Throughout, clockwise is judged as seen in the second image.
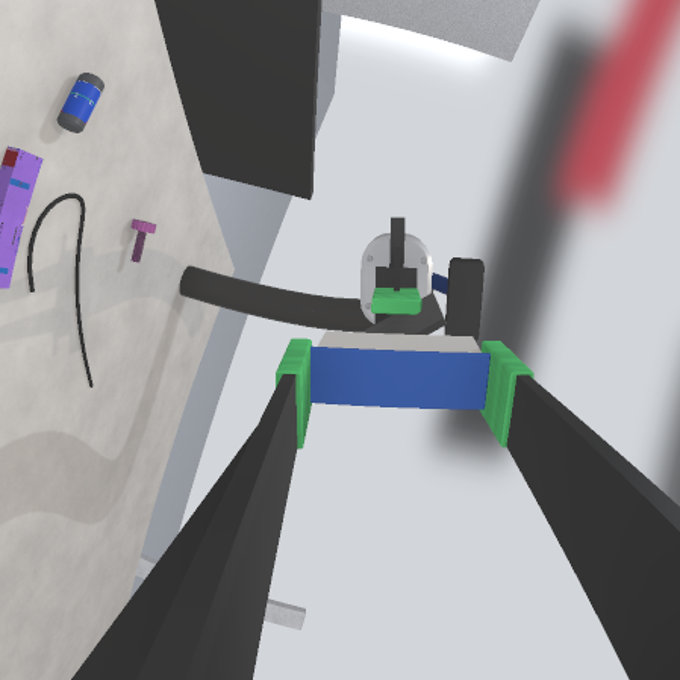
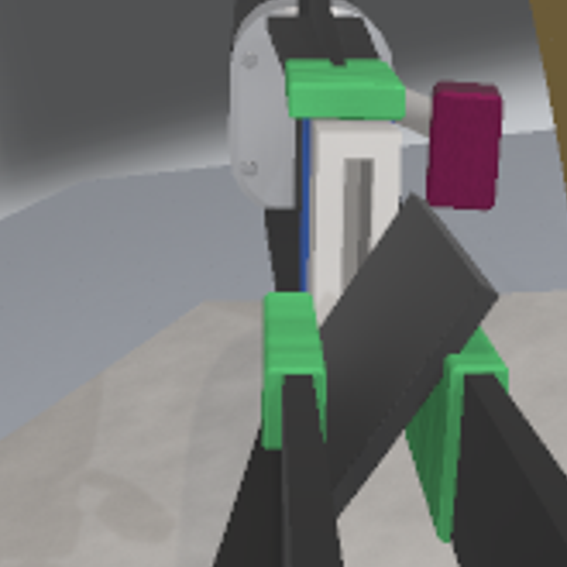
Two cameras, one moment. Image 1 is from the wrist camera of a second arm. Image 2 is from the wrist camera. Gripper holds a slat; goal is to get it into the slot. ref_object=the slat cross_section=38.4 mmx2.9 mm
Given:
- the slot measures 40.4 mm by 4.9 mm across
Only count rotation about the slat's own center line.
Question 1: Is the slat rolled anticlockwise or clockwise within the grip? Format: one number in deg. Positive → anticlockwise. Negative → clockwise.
-32
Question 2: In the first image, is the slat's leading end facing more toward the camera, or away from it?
toward
